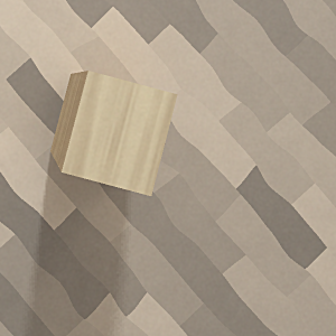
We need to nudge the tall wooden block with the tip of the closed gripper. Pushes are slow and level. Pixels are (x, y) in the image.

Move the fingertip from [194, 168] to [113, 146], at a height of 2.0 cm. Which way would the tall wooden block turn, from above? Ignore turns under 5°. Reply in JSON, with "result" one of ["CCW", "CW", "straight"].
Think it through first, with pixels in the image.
In the image, it goes mostly left.
The center of mass is at [105, 126]. Projected to the push's height, it's at [100, 124].
The push's line passes below the center of mass.
Pushing left, below the center of mass, turns it clockwise.
Answer: {"result": "CW"}
